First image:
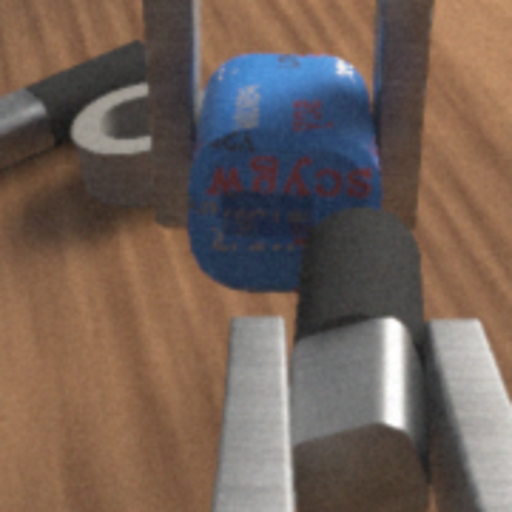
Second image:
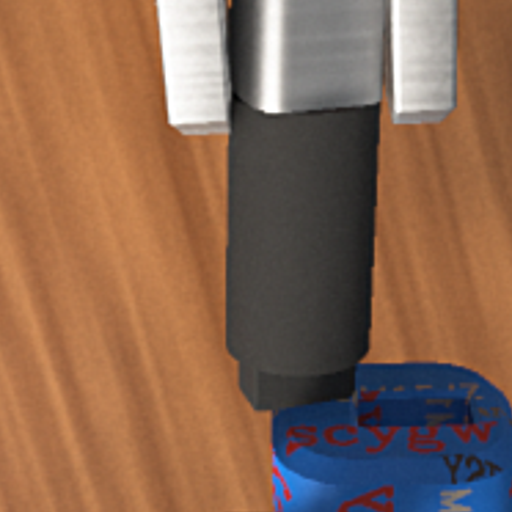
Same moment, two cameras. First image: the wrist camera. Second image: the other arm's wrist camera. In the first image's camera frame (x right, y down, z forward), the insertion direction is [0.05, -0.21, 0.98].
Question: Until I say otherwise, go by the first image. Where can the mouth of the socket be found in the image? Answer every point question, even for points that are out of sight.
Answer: (268, 217)
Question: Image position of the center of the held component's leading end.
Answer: (361, 240)
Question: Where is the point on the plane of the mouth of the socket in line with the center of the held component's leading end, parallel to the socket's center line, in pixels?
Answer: (360, 238)
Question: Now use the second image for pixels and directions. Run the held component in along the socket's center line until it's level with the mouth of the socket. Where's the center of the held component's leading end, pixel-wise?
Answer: (296, 397)
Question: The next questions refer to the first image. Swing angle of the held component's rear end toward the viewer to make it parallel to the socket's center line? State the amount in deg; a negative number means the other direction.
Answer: 1
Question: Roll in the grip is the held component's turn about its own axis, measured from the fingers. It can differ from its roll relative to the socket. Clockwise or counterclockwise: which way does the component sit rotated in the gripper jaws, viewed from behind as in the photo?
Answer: Counterclockwise
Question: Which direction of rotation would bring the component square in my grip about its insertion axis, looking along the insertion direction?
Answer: Clockwise
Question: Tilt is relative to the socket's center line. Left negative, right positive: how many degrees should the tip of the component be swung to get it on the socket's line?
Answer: -3°
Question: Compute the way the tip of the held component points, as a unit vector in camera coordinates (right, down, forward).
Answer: [0.10, -0.23, 0.97]
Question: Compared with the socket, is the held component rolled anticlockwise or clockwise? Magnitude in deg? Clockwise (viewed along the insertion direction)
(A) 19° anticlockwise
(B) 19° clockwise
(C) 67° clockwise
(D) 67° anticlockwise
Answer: A
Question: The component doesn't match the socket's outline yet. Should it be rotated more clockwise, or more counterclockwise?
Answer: It should be rotated more clockwise.
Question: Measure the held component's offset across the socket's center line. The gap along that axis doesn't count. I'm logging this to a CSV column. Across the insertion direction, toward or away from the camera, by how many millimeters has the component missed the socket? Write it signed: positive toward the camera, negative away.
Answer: -3
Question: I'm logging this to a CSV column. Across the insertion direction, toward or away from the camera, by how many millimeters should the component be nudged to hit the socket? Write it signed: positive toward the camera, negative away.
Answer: 3
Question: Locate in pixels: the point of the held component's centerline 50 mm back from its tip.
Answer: (356, 475)
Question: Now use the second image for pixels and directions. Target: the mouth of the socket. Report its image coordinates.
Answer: (413, 407)
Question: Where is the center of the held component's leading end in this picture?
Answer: (296, 393)
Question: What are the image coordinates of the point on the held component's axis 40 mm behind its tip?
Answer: (307, 7)
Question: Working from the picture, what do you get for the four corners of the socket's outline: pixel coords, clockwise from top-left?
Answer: (354, 394), (467, 391), (475, 421), (358, 424)
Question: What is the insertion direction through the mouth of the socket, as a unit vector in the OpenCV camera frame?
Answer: [0.03, 0.94, 0.33]
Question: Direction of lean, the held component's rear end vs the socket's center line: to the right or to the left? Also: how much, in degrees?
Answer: right, 3°
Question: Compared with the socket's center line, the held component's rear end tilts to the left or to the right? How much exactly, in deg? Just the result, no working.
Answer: right, 3°
